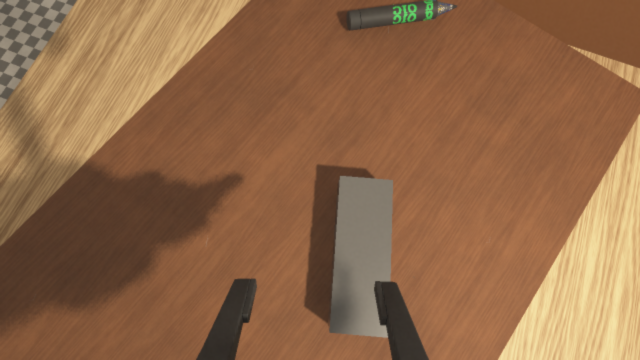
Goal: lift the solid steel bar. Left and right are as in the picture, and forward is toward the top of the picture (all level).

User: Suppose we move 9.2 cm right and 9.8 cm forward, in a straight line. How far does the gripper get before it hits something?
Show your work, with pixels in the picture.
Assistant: Path of the gripper's tip: (315, 283) to (495, 81)
Height above the table: 14.1 cm to 14.1 cm
Nothing is in the way.
Answer: All the way
